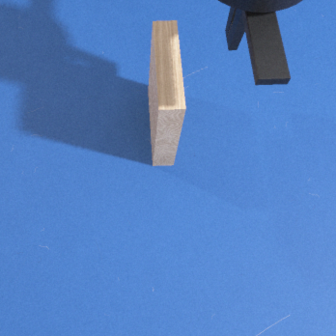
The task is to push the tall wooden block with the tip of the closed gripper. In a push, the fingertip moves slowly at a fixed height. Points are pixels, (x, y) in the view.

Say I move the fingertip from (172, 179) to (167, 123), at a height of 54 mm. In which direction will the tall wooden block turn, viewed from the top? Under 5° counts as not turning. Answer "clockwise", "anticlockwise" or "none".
none
